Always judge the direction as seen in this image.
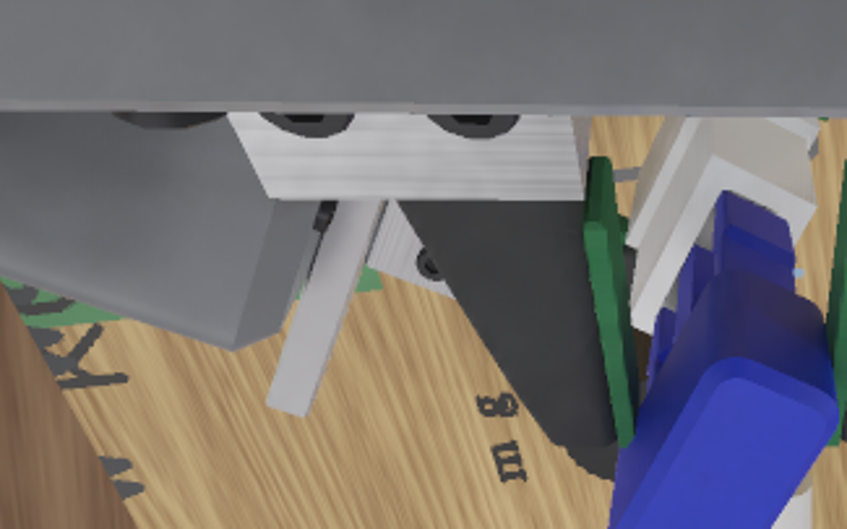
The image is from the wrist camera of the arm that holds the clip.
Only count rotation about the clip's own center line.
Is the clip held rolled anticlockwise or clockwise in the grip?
clockwise
